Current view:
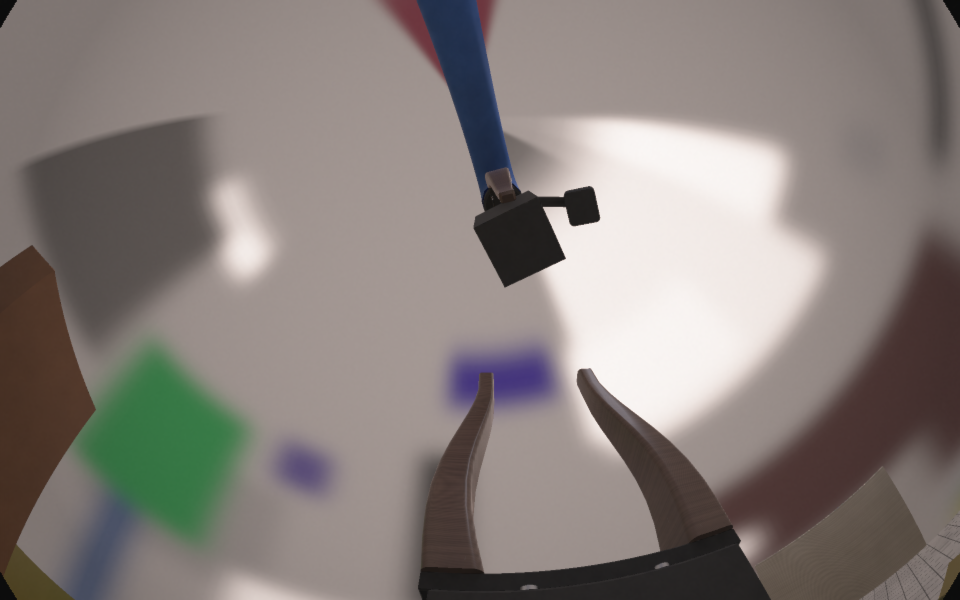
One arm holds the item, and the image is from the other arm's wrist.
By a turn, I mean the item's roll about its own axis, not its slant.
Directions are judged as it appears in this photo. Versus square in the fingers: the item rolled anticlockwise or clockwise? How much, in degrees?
anticlockwise, 11.8 deg
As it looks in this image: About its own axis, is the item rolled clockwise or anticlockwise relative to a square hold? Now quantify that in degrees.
anticlockwise, 11.8 deg
